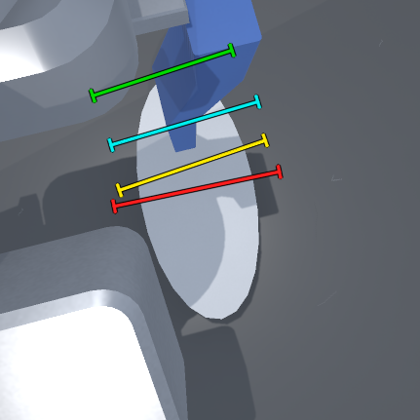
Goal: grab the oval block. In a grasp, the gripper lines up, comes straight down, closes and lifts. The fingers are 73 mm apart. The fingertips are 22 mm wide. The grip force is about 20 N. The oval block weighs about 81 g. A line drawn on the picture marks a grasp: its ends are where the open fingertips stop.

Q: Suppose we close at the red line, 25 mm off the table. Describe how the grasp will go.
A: The fingers miss it, and close on air.
